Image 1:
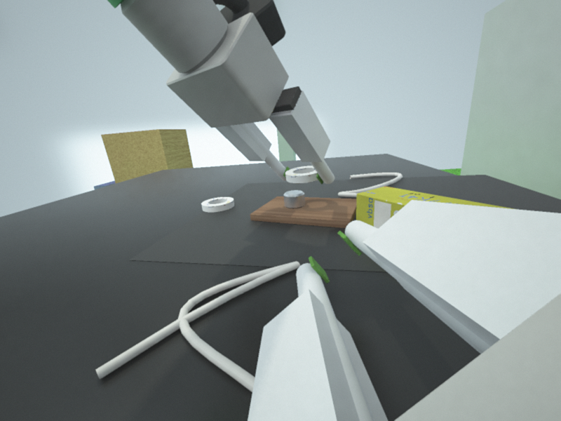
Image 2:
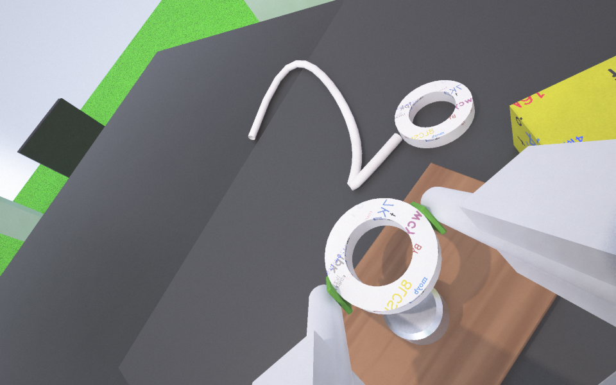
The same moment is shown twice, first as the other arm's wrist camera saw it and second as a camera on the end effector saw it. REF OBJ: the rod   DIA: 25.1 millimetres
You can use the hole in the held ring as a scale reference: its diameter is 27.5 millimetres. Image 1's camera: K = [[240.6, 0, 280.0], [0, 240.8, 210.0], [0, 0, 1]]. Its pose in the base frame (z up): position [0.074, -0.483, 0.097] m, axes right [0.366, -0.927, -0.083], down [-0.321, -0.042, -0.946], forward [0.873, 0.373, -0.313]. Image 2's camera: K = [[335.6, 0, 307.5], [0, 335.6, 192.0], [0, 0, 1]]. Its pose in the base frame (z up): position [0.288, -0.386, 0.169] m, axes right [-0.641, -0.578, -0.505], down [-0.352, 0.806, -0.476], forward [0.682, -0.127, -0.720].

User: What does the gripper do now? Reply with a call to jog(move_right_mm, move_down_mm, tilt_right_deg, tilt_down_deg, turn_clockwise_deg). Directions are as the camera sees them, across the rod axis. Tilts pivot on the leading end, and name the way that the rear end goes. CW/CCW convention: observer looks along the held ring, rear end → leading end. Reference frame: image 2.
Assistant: jog(3.7, 17.1, -3, -4, 0)
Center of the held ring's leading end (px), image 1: [304, 177]
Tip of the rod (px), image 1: [293, 192]
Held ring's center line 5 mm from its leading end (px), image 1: [304, 173]
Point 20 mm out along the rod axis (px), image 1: [292, 175]
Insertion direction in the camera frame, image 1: [0.08, 0.95, 0.31]
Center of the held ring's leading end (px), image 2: [383, 256]
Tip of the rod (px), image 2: [409, 306]
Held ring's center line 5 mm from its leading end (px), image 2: [379, 253]
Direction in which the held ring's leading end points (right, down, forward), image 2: [0.47, 0.42, 0.78]
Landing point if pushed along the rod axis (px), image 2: [395, 268]
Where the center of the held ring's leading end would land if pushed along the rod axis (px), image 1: [305, 189]

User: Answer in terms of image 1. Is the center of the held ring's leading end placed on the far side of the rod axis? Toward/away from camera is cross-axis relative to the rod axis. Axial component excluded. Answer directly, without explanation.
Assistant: Yes

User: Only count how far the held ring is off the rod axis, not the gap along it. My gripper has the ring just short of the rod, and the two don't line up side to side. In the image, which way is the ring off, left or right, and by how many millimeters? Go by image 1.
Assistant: Right, 14 mm
